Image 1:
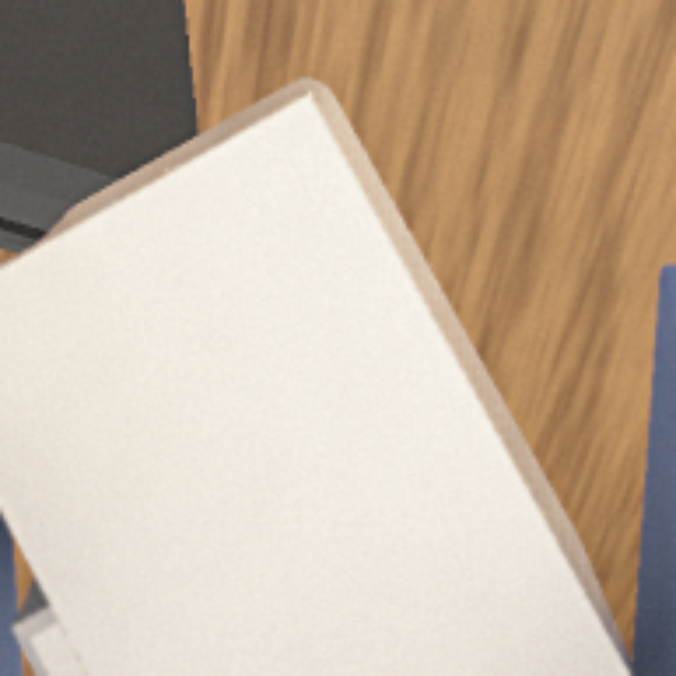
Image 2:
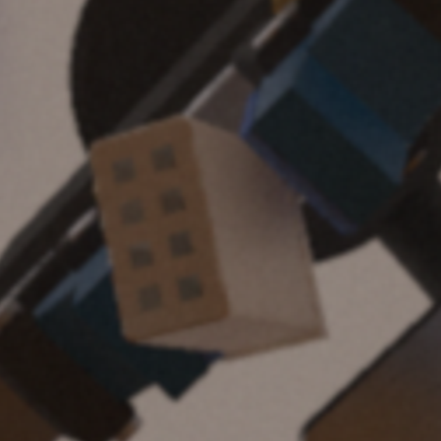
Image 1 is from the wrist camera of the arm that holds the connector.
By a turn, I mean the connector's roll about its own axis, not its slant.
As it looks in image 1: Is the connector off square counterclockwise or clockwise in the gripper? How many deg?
Counterclockwise, 29°
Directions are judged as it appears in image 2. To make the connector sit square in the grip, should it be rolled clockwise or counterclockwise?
Counterclockwise
